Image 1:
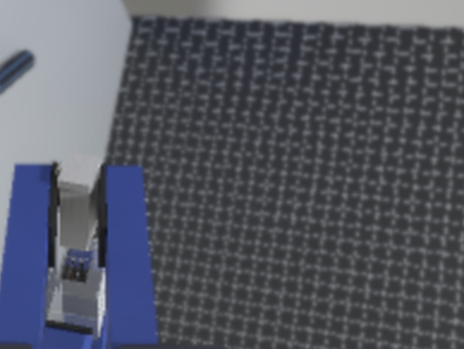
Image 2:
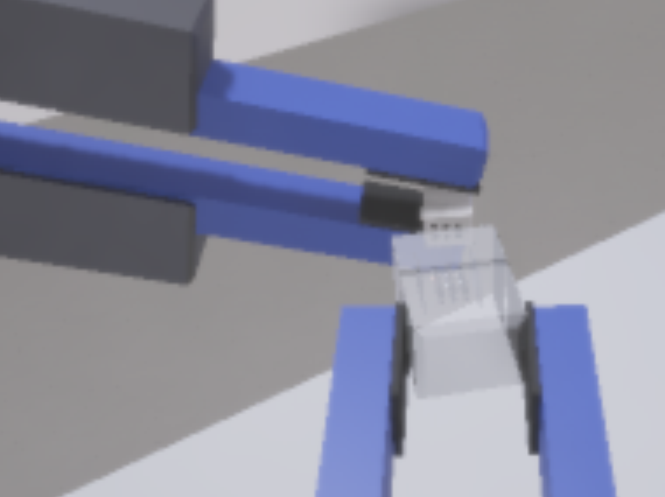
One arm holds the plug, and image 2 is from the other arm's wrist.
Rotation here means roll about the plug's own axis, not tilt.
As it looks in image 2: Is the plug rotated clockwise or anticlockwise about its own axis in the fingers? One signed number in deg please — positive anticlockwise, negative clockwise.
+15
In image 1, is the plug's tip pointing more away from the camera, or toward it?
Away
